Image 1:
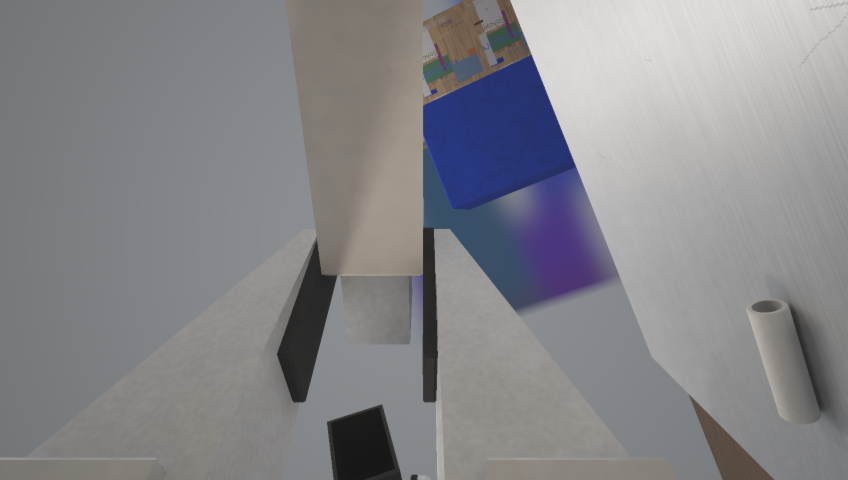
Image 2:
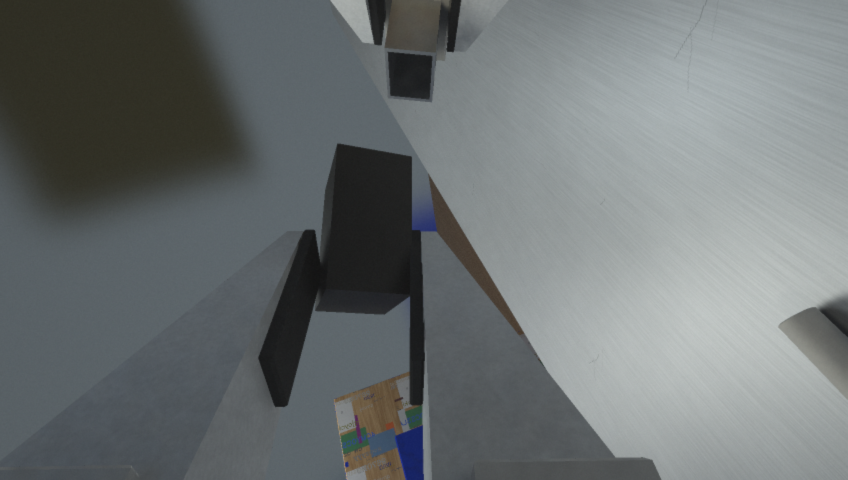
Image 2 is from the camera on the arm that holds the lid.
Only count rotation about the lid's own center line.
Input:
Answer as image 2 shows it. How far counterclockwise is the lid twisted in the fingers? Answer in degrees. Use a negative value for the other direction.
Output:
-17.2
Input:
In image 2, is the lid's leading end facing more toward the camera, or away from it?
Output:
away
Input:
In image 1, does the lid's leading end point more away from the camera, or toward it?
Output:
toward
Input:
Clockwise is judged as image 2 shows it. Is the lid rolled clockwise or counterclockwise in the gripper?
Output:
clockwise
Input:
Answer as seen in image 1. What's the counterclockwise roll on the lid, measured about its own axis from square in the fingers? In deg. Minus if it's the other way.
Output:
+17.2
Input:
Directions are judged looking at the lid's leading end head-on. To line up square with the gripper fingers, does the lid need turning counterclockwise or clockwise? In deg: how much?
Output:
clockwise, 17.2 degrees
